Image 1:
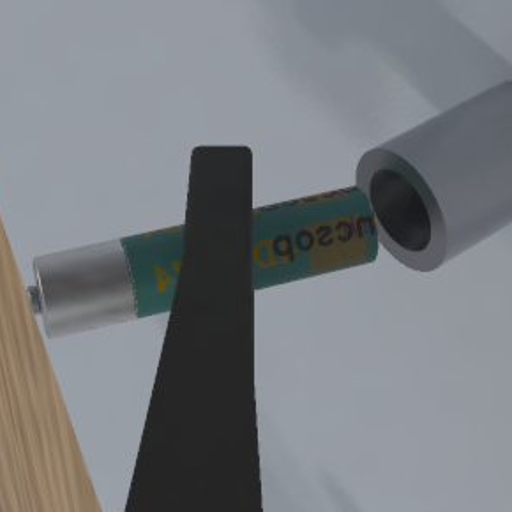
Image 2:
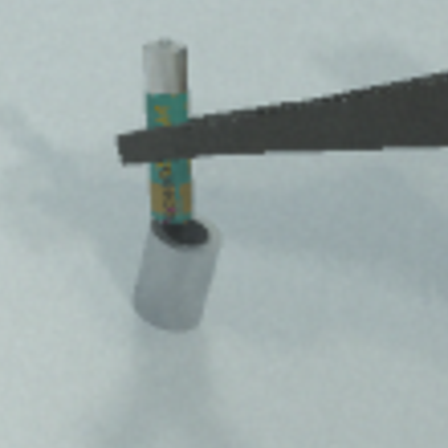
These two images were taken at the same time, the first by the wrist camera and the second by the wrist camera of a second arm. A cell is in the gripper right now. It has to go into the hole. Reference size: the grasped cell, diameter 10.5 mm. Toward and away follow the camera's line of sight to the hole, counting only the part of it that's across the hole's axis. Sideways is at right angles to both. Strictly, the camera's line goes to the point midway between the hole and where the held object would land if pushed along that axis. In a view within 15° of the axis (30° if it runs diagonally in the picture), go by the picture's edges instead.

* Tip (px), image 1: [365, 223]
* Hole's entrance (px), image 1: [399, 210]
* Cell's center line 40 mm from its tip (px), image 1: [70, 291]
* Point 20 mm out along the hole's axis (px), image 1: [281, 276]
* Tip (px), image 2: [172, 215]
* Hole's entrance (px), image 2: [186, 230]
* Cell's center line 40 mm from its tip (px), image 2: [164, 61]
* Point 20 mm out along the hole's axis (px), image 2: [202, 165]
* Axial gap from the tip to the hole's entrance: 0.33 cm
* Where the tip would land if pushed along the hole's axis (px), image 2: [169, 225]
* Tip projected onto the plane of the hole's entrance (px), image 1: [383, 213]
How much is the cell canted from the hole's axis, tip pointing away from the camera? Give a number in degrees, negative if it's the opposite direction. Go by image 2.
-13
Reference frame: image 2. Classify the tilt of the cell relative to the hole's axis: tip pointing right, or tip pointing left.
Right
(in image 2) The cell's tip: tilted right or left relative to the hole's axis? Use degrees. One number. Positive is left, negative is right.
-15
